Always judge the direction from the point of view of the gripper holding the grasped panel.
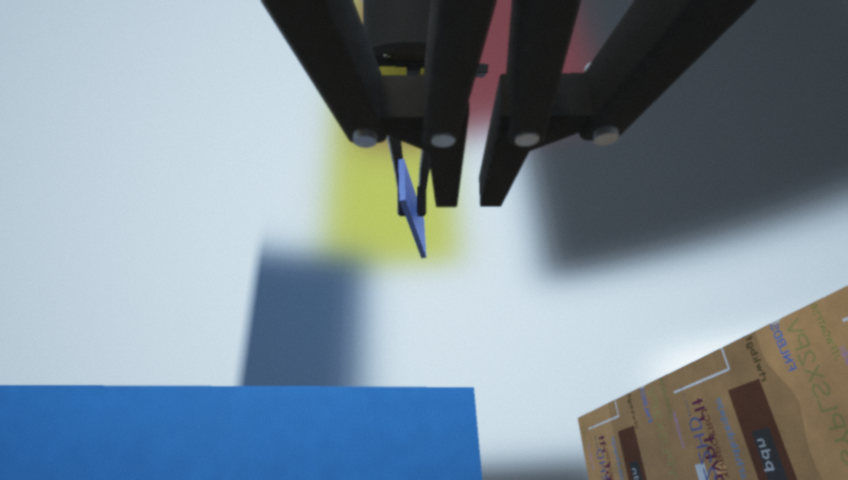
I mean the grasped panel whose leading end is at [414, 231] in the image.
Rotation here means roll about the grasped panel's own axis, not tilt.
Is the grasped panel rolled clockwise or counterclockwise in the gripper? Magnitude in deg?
17.2° clockwise
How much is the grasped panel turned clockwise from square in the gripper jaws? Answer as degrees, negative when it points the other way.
17.2
